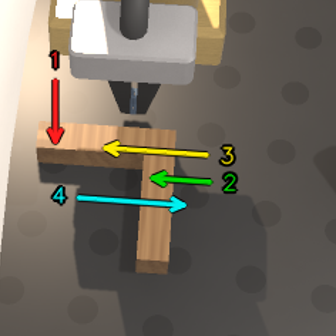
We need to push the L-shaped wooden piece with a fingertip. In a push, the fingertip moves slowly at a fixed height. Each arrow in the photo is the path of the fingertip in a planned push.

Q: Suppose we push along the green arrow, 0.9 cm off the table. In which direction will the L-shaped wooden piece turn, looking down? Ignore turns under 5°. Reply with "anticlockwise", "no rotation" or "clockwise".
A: no rotation
